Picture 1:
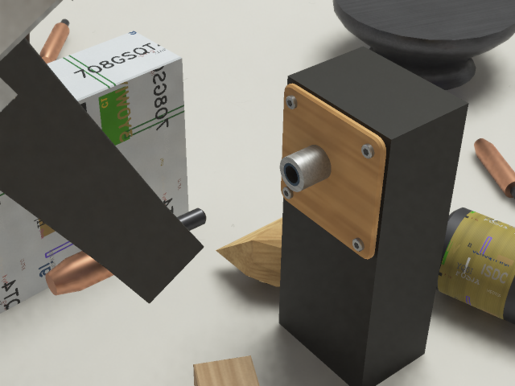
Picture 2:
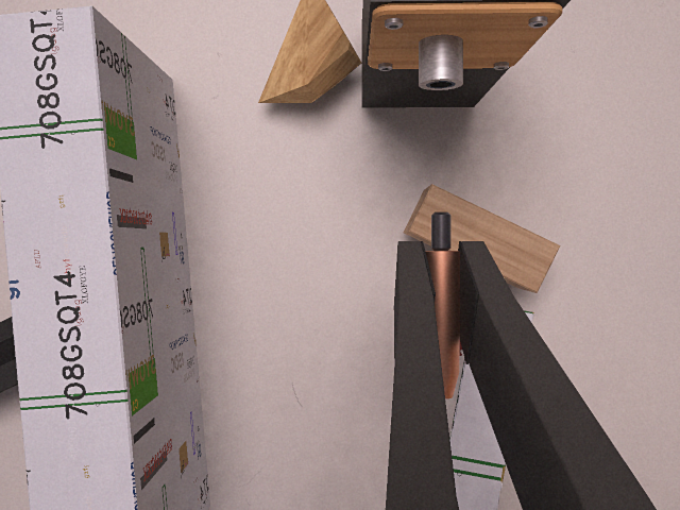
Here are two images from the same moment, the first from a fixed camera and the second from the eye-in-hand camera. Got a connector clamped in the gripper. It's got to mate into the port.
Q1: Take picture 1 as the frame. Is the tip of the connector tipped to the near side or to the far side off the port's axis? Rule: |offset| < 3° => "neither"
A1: neither
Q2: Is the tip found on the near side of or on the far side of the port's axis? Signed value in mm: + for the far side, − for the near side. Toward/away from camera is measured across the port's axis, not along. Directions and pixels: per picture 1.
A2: 0
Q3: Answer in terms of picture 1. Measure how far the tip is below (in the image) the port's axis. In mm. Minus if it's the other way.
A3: 0
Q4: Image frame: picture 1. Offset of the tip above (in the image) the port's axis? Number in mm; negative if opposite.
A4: 0
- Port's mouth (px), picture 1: (291, 174)
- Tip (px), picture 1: (202, 215)
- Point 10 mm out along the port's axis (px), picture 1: (268, 185)
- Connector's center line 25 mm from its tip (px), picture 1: (134, 246)
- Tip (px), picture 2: (441, 212)
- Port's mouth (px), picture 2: (440, 84)
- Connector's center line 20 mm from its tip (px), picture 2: (441, 282)
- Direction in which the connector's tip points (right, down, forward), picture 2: [0.00, -1.00, -0.01]
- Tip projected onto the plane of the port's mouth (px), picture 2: (441, 84)
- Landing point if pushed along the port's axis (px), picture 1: (291, 173)
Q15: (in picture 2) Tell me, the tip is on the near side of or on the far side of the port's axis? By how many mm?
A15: 0 mm
